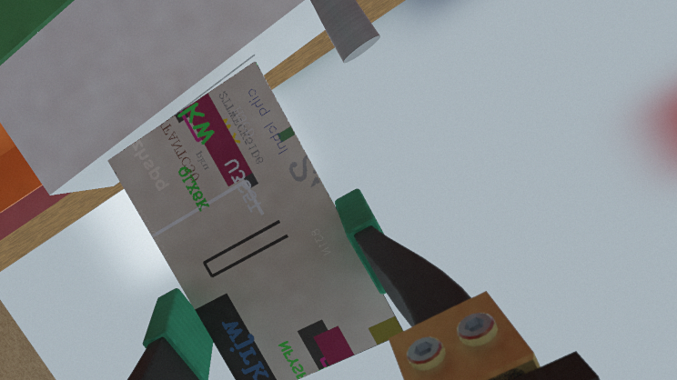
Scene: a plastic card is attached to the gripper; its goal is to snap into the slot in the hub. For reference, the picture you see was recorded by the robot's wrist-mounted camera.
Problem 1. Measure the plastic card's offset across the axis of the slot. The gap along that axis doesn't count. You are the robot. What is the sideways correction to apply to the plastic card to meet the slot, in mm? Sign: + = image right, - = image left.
+3 mm
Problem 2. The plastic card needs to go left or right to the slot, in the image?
Right
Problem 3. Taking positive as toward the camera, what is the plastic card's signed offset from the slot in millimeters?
+16 mm
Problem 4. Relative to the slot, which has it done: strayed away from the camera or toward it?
toward
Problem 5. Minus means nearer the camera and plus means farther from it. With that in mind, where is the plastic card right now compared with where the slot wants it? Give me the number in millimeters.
-16 mm
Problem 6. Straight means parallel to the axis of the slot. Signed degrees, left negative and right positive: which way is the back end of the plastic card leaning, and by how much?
-4°
